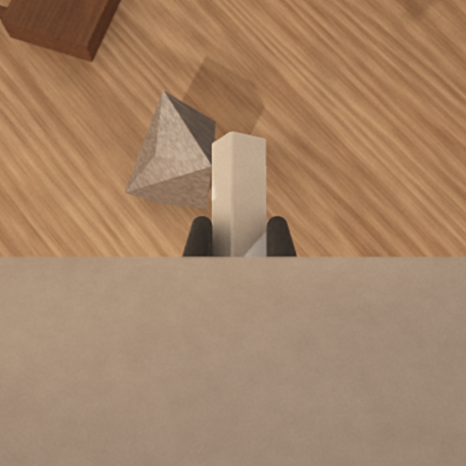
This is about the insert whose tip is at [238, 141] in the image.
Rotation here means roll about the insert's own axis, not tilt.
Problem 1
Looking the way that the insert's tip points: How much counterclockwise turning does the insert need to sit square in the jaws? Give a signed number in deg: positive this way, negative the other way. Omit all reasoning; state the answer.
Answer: 31
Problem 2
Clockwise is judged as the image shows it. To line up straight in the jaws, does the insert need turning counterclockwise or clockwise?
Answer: Counterclockwise
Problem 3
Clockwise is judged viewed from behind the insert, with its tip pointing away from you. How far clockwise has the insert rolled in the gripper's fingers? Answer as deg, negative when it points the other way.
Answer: 31
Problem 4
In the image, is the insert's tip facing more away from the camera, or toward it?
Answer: Away
